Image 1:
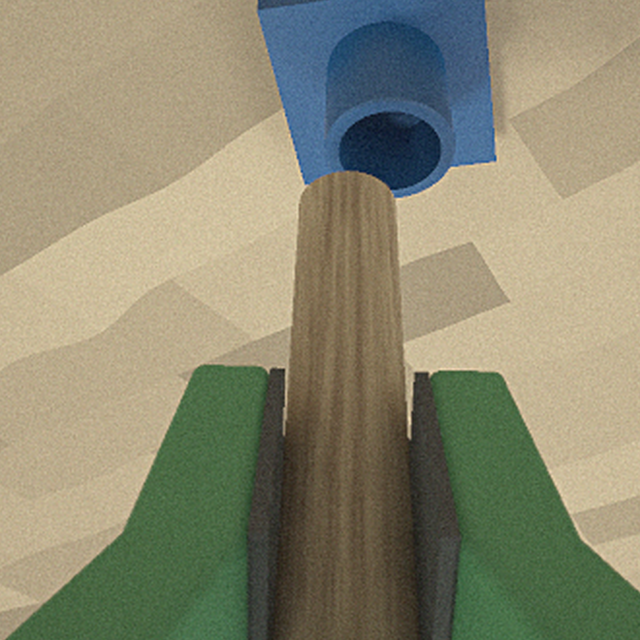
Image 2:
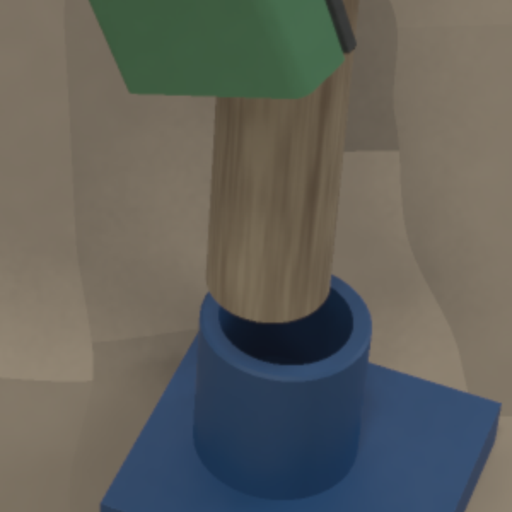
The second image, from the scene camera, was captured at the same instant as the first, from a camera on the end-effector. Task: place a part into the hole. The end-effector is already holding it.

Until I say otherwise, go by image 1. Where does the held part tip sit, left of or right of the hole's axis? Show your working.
Tip at (347, 207), hole at (389, 152)
Gap along the axis ≈ 11.7 mm
Pushed straight in, it lands at (347, 154)
Its miss has a component of 42.2 px left
Scale that way ≈ 6.5 px/mm
Offset = 42.2 / 6.5 = 6.5 mm
So: Left
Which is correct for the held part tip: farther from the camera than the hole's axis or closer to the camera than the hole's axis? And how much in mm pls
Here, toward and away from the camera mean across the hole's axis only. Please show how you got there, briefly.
Image 1: tip at (347, 207), hole at (389, 152)
Image 2: tip at (267, 279), hole at (285, 317)
Let g be the gap along the axis, d the offset away from image 1's camera, and s the offset to the right in image 1
s ≈ -6.5 mm
In image 1 it looks 7.6 mm out along the axis: 0.65 g + 0.76 d + 0.03 s = 7.6
In image 2 it looks 4.2 mm out along the axis: 0.71 g - 0.29 d + 0.64 s = 4.2
Solving: g = 11.8 mm, d = 0.1 mm
So: 0.1 mm farther
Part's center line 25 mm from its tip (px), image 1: (347, 347)
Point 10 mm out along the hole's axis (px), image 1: (392, 196)
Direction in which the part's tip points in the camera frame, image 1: [0.00, -0.68, 0.74]
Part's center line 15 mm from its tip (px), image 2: (275, 181)
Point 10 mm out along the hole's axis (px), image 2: (290, 256)
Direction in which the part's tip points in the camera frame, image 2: [0.07, 0.76, 0.64]
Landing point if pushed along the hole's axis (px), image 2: (261, 351)
